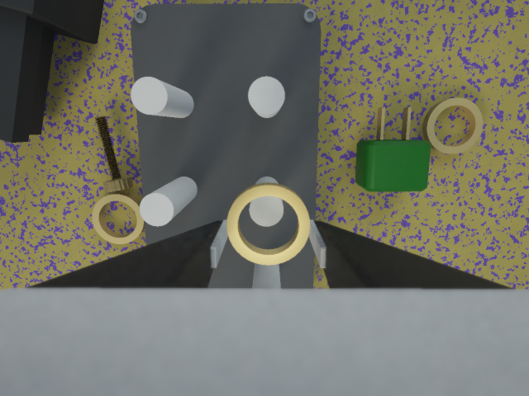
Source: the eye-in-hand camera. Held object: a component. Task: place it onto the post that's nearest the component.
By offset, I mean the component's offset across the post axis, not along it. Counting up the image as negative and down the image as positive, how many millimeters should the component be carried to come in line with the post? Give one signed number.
-2.4 mm
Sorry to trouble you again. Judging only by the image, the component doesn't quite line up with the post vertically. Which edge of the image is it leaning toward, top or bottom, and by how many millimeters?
Bottom, 2.4 mm
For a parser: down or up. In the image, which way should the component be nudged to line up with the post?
up
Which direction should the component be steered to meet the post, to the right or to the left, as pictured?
It should be steered to the left.
